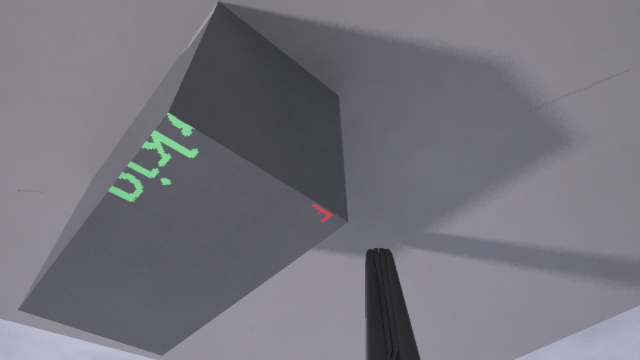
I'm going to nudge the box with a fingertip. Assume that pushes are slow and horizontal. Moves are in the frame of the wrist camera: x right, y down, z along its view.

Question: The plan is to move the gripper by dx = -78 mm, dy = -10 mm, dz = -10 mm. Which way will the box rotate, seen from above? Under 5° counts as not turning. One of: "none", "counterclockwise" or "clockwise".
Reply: clockwise

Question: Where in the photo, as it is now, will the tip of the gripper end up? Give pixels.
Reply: (92, 225)

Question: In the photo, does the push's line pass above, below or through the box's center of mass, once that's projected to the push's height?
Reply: Below it

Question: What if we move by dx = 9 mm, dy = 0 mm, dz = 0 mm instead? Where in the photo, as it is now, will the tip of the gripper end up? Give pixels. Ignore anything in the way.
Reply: (408, 255)

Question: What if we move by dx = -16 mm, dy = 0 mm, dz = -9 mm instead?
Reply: (324, 261)

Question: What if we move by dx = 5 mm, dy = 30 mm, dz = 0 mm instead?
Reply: (395, 358)

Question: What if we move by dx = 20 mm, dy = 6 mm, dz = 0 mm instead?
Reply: (444, 275)
